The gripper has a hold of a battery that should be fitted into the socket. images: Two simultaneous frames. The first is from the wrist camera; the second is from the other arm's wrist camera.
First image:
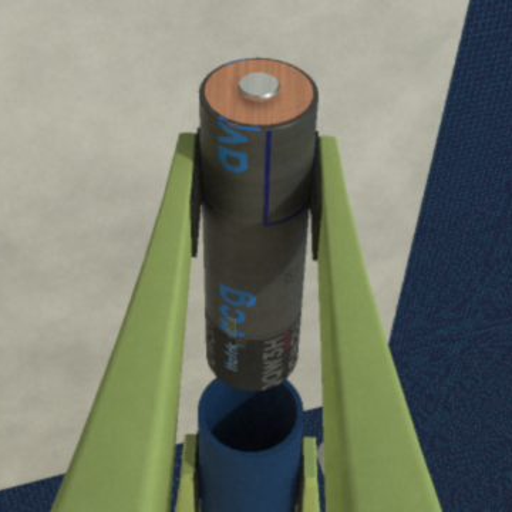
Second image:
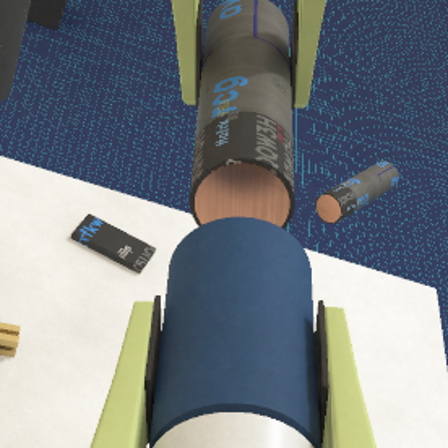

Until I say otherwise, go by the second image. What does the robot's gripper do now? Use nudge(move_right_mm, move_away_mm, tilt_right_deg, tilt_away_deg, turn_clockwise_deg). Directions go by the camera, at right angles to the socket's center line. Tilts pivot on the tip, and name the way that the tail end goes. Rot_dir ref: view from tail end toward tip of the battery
nudge(0.0, 0.0, 0, 0, 0)
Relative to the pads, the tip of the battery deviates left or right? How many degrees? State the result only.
0 degrees
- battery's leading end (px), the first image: (252, 353)
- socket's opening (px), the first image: (250, 410)
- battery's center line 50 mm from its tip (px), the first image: (256, 164)
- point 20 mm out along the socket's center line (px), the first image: (252, 352)
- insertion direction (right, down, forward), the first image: [-0.02, 0.75, 0.67]
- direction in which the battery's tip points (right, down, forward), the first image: [-0.02, 0.75, 0.67]
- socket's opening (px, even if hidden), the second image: (239, 275)
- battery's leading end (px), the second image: (242, 204)
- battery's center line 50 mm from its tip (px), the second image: (246, 67)
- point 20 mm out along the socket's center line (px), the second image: (242, 204)
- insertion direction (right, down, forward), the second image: [-0.02, 0.68, -0.73]
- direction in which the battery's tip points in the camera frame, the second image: [-0.02, 0.68, -0.73]
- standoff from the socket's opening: 19.9 mm
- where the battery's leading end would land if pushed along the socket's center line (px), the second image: (239, 275)
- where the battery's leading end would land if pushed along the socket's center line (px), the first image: (250, 410)
